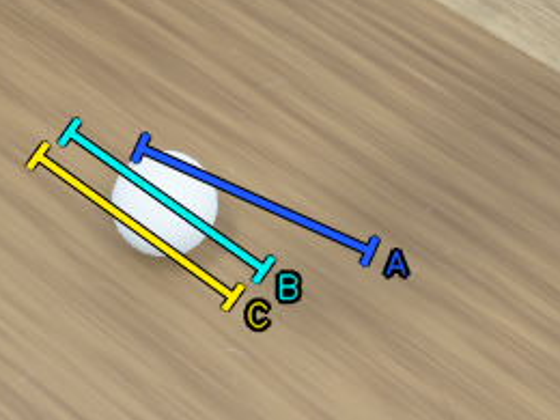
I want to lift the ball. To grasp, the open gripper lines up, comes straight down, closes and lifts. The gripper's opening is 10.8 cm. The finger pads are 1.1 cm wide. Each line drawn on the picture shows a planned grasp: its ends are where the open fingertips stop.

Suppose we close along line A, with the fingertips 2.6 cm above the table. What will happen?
A finger catches its edge, and pushes it aside.
